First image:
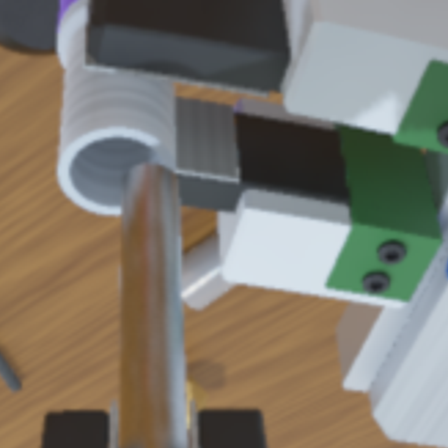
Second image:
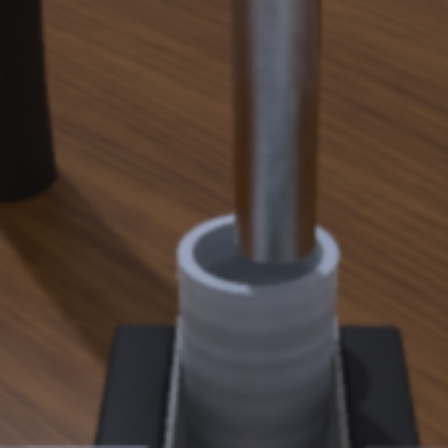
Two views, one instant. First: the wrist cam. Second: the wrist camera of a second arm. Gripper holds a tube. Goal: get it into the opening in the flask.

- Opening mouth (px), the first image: (117, 172)
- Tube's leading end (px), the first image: (149, 184)
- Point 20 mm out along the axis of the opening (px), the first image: (115, 265)
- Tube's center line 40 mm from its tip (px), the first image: (152, 394)
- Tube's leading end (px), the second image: (275, 243)
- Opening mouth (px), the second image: (257, 251)
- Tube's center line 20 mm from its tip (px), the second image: (276, 69)
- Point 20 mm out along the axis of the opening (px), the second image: (259, 85)
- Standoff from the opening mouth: 3.7 mm
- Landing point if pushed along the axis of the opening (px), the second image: (274, 272)
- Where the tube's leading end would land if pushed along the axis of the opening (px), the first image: (149, 168)
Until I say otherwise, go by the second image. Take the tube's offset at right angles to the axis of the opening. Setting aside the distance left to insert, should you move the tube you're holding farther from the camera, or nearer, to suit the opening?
Farther
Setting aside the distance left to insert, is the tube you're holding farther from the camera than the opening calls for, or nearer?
Nearer
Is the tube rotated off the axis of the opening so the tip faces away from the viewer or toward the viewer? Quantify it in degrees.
0°
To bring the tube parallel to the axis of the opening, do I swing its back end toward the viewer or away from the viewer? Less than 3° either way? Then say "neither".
neither
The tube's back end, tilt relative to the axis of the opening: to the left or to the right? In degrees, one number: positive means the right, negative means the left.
-1
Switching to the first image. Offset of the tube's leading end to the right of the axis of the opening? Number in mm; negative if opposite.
4.9
